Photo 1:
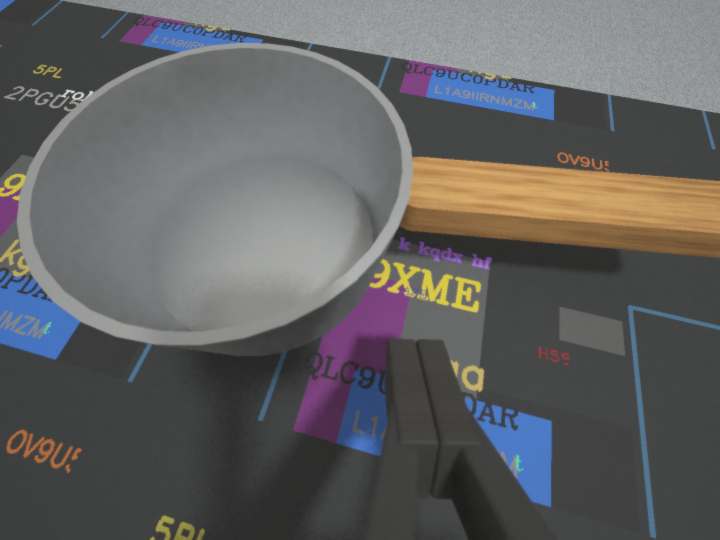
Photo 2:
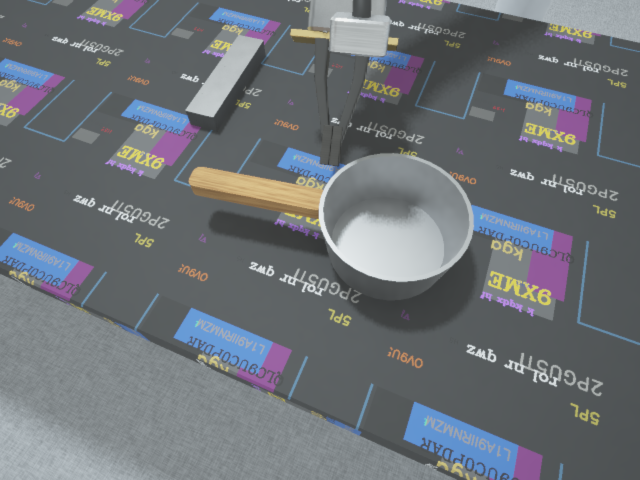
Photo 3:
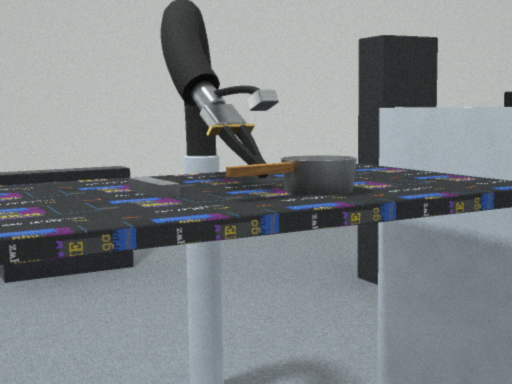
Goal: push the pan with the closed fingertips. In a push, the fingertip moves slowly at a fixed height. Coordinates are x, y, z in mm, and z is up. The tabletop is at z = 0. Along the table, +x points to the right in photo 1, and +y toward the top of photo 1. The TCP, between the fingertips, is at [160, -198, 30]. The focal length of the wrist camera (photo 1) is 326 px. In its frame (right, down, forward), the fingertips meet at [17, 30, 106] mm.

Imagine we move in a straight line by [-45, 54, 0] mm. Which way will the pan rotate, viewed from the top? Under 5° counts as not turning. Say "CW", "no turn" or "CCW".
no turn

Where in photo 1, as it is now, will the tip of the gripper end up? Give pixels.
[290, 222]
